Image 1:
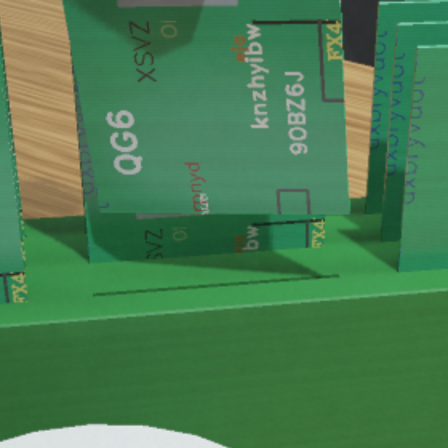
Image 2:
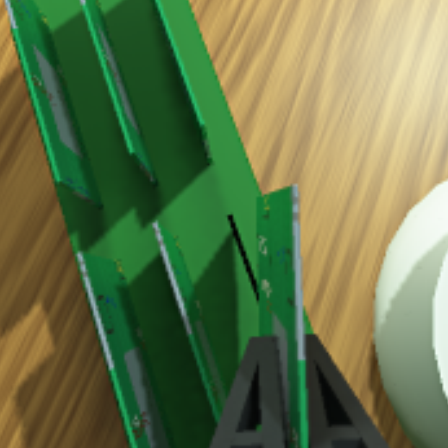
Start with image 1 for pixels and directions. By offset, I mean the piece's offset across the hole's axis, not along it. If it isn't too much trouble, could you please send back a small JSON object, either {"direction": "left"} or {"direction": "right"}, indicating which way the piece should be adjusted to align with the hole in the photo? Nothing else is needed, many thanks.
{"direction": "left"}
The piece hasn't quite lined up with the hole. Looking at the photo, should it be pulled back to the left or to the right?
It should be pulled back to the left.
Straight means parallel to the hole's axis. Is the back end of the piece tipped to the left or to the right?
left
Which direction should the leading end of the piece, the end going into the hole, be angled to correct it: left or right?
left
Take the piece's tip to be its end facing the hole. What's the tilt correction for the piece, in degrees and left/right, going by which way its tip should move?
5° left
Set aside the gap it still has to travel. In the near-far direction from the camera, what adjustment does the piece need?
Move it nearer the camera.
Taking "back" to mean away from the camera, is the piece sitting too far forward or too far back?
too far back
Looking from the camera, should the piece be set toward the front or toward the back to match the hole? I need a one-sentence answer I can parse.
It should be set toward the front.
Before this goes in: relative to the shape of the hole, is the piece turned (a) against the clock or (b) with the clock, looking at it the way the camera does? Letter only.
b
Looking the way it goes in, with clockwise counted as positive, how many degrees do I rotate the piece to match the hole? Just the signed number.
-20
